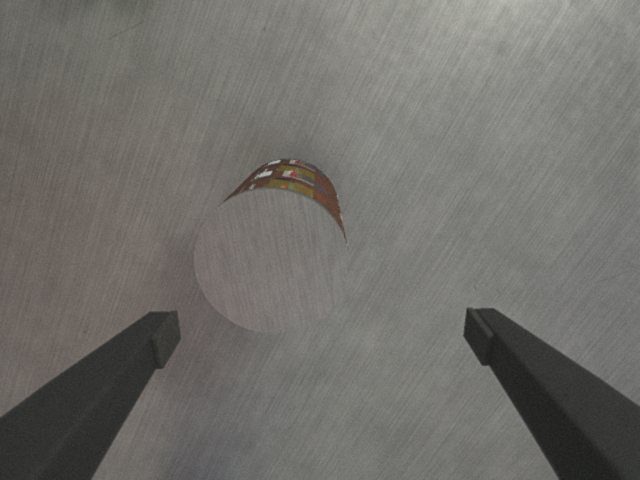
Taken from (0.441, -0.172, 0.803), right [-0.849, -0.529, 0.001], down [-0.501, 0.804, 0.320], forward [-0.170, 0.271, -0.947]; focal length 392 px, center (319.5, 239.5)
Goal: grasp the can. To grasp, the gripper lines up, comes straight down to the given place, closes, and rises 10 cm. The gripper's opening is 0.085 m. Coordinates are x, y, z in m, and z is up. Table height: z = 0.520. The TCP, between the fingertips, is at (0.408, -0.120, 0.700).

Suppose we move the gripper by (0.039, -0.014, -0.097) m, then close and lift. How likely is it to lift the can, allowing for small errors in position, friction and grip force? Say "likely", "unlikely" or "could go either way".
unlikely
